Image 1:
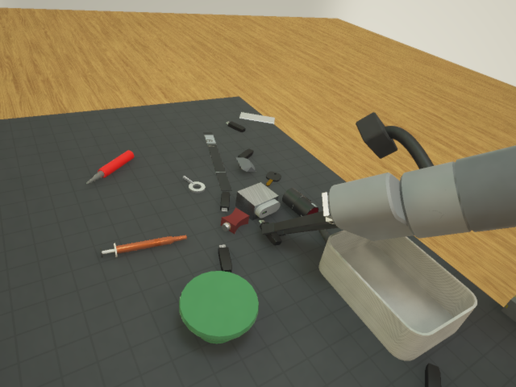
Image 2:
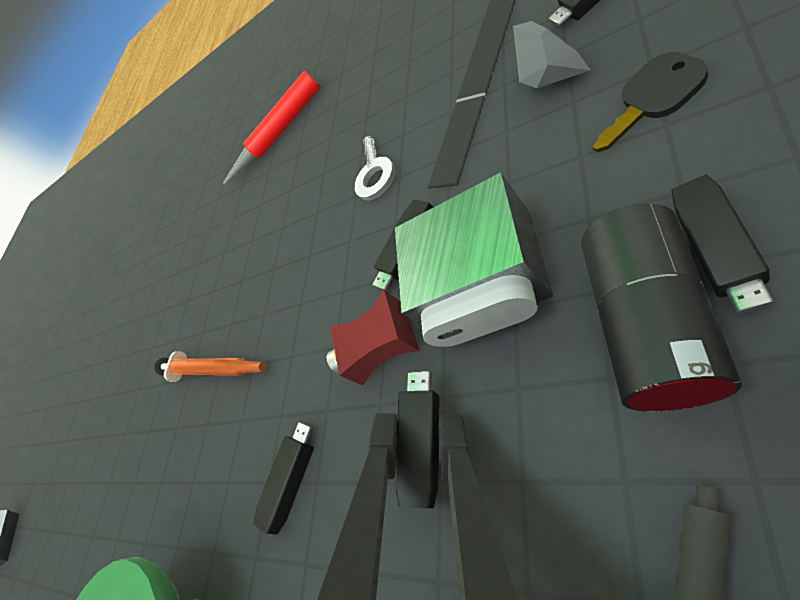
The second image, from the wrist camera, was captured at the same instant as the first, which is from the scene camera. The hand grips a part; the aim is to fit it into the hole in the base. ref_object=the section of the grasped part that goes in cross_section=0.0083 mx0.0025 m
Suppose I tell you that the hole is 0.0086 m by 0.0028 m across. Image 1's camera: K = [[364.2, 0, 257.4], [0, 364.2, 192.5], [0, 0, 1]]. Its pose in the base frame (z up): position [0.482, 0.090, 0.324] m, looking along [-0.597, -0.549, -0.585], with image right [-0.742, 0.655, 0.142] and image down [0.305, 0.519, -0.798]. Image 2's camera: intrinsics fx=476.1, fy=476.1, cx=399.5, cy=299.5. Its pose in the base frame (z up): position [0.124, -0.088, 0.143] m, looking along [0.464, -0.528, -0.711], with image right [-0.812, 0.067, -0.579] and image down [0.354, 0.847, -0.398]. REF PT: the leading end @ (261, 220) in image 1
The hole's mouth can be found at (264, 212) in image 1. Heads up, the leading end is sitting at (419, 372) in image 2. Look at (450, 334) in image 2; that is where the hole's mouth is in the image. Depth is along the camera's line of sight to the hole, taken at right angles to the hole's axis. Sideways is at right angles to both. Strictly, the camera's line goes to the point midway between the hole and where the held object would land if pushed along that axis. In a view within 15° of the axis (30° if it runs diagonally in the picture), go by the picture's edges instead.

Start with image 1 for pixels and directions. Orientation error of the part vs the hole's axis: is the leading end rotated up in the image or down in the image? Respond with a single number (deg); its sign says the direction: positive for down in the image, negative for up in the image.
-10
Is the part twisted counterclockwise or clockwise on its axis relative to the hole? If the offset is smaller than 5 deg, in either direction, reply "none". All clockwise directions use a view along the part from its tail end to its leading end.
Clockwise
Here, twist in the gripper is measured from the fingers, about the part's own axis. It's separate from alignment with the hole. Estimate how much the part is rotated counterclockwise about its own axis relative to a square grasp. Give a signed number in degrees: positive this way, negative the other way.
18
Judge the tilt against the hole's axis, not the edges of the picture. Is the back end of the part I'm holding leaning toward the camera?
Yes.
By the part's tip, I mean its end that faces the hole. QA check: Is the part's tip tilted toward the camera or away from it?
The tip is tilted 4° away from the camera.
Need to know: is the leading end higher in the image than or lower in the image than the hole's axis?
Lower
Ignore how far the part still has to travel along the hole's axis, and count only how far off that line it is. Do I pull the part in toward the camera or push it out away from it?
Push it out away from the camera, 8.7 mm.
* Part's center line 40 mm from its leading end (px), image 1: (277, 242)
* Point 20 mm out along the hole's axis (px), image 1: (274, 220)
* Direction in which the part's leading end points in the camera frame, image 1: [-0.50, -0.62, 0.61]
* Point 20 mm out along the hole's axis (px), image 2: (457, 390)
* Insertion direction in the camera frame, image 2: [-0.07, -0.85, 0.53]
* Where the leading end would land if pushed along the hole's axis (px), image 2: (417, 348)
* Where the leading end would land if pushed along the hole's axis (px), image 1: (256, 216)
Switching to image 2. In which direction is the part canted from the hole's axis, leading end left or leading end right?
Right
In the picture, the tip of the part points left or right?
right
